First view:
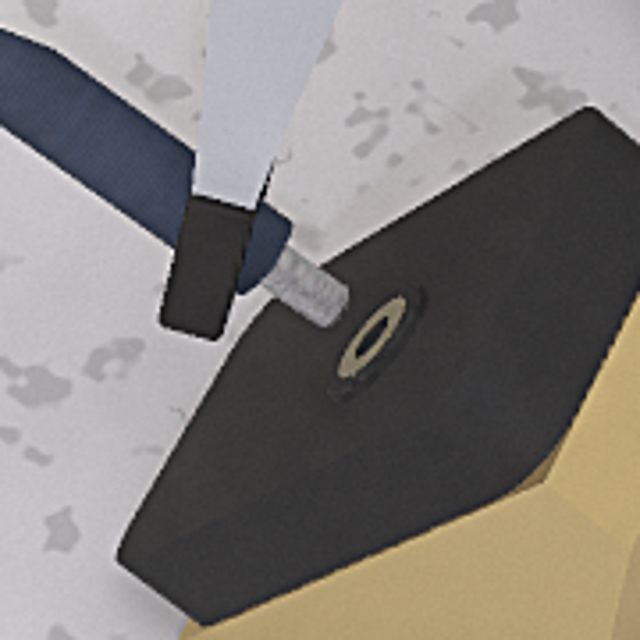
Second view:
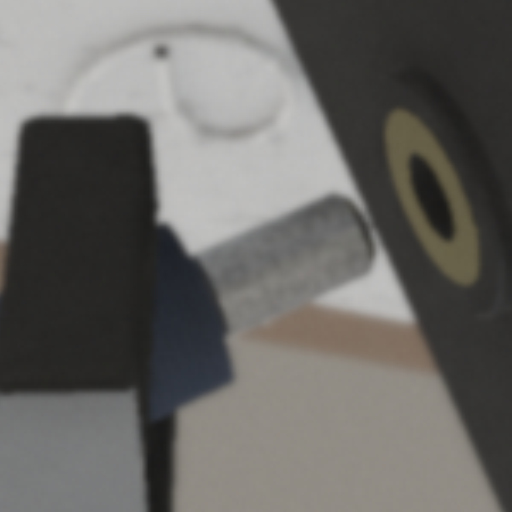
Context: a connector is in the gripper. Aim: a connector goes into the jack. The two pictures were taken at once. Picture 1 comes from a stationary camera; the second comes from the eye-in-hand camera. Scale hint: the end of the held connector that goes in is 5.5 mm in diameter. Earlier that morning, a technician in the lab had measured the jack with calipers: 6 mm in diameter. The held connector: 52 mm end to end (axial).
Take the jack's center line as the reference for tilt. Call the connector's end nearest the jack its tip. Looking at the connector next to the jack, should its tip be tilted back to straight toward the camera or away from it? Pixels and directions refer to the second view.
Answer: Its tip should be tilted back away from the camera.
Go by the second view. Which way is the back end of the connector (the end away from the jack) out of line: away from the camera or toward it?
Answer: Away from the camera
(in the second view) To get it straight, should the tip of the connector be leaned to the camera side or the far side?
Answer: Lean it 3° to the far side.
